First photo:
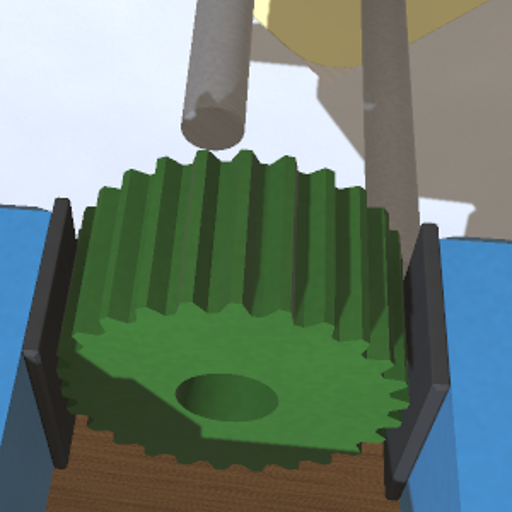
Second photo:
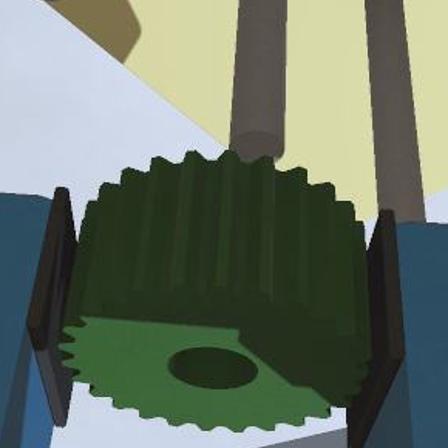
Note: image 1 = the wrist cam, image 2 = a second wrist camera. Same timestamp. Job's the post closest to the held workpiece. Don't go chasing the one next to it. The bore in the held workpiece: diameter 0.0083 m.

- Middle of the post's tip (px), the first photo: (212, 129)
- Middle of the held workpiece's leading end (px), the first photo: (237, 255)
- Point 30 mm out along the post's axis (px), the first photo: (184, 413)
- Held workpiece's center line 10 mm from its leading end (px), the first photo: (229, 354)
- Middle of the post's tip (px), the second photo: (256, 149)
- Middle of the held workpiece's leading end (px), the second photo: (221, 242)
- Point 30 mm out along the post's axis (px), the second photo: (245, 400)
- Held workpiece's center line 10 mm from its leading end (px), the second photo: (214, 330)
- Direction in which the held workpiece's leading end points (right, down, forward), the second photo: [0.11, -0.80, 0.59]
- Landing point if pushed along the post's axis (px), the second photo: (228, 140)
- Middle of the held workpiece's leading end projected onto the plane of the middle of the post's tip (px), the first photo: (245, 139)
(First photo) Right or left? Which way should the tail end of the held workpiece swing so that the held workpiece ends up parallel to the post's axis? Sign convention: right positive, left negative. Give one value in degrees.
0
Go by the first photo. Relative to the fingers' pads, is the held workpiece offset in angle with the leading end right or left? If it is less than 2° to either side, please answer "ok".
ok
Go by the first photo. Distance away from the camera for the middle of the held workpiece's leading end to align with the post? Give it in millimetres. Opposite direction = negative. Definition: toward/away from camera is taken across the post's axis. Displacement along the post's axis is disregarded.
-1.1
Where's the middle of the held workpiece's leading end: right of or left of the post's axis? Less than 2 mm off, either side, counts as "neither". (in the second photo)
Left
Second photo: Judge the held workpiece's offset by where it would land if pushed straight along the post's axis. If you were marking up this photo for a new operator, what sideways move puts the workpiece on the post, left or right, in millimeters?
Right, 3.2 mm
